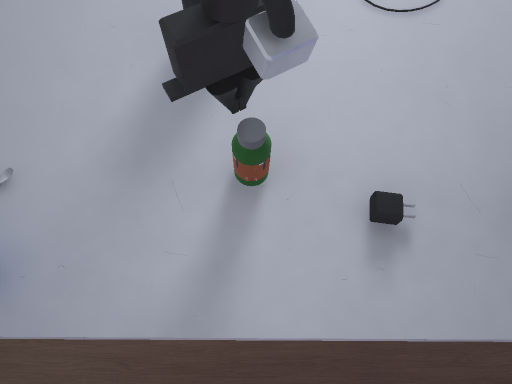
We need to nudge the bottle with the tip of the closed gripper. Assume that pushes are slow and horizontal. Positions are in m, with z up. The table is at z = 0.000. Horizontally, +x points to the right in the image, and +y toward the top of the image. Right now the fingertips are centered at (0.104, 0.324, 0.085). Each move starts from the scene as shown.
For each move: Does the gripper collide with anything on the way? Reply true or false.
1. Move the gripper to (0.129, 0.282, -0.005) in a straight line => true
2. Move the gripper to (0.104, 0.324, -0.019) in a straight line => true
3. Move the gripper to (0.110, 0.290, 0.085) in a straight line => true
